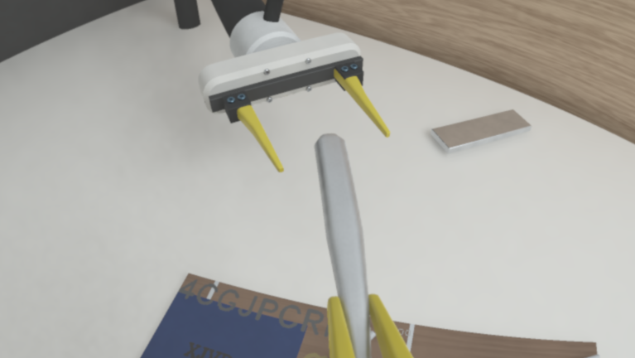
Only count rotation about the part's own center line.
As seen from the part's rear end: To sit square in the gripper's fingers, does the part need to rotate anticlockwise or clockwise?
clockwise
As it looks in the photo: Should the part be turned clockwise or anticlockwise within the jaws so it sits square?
clockwise
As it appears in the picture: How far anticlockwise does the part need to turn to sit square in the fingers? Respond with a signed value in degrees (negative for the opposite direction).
-6.3
